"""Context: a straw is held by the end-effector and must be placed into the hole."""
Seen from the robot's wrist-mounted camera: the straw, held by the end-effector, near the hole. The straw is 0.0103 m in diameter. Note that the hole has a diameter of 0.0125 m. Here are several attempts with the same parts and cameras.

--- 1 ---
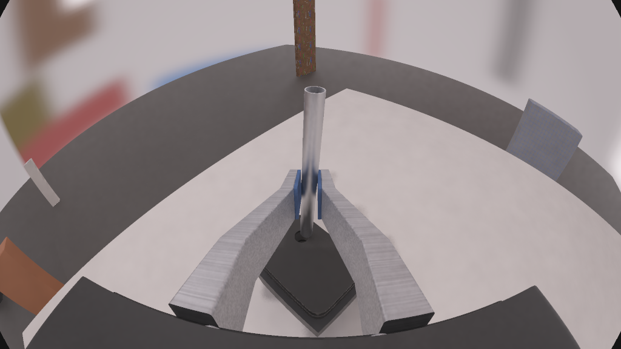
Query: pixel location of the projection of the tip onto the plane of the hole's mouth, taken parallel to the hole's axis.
[306, 234]

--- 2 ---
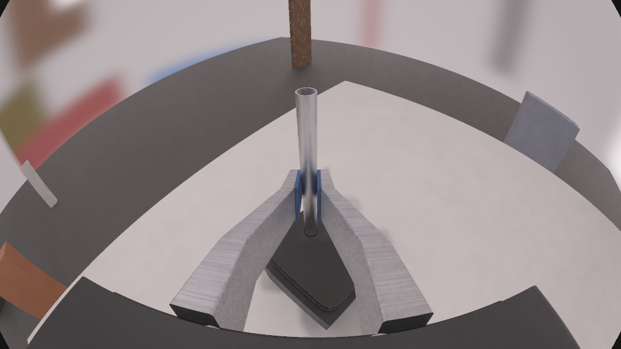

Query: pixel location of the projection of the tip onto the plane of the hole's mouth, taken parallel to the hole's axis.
[310, 230]

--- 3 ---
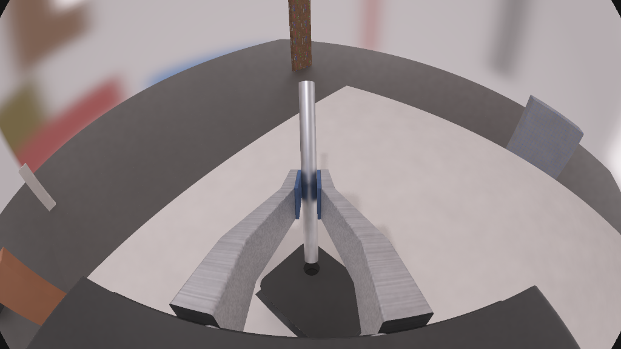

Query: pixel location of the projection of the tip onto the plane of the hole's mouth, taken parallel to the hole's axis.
[311, 265]

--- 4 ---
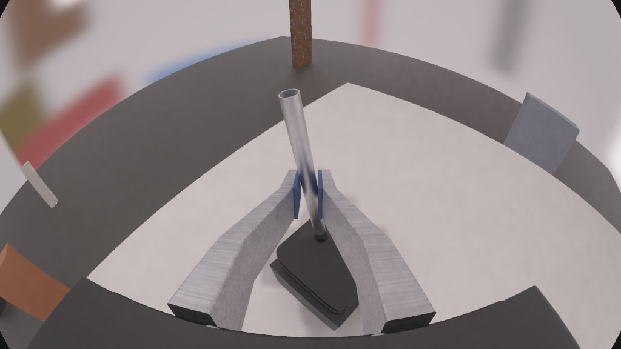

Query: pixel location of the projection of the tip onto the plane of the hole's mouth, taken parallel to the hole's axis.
[319, 235]

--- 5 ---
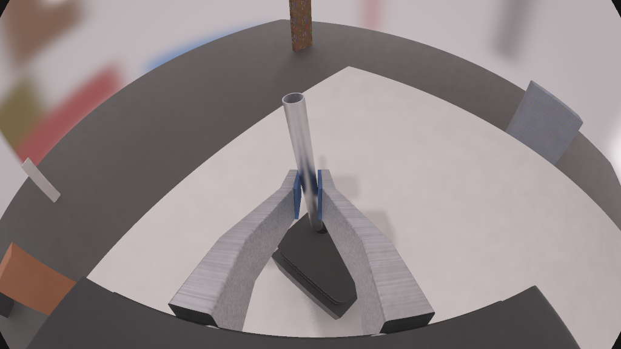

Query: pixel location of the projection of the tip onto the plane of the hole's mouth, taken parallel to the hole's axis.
[317, 227]

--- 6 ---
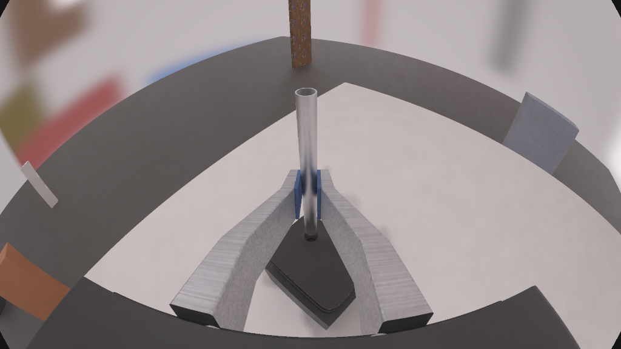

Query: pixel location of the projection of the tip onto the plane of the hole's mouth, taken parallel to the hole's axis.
[311, 235]

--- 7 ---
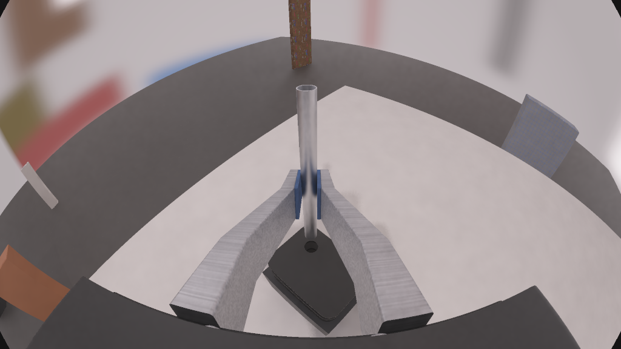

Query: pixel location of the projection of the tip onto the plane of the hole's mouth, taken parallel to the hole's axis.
[311, 244]

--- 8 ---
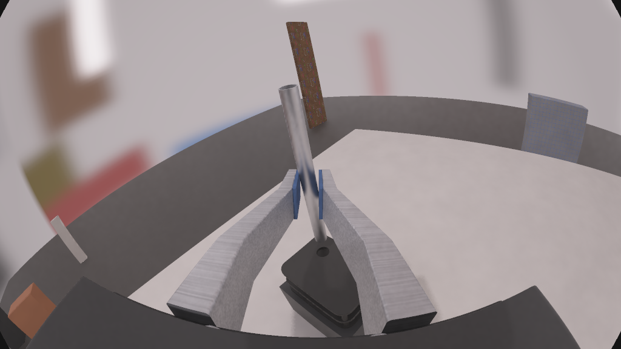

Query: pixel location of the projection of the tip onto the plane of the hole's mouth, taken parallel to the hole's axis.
[325, 256]
